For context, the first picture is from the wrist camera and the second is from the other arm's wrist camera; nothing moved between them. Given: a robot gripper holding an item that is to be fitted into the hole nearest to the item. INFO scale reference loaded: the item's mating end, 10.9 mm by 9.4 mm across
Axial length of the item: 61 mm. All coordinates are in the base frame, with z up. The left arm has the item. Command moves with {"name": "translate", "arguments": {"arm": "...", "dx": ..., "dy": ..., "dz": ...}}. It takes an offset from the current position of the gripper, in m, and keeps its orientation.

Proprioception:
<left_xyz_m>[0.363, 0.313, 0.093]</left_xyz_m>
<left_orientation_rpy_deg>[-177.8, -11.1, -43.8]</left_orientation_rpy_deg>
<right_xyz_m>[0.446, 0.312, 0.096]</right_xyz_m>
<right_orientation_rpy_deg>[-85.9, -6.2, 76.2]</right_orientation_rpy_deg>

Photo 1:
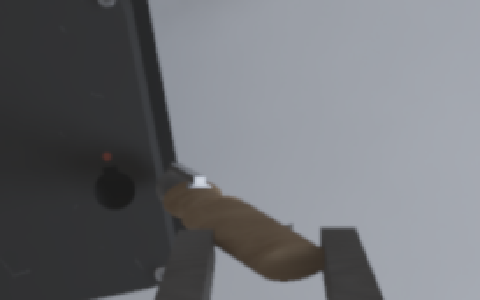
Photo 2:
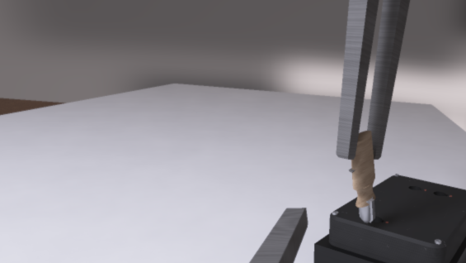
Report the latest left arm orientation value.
[-177.8, -11.1, -43.8]
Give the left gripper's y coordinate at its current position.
0.313 m
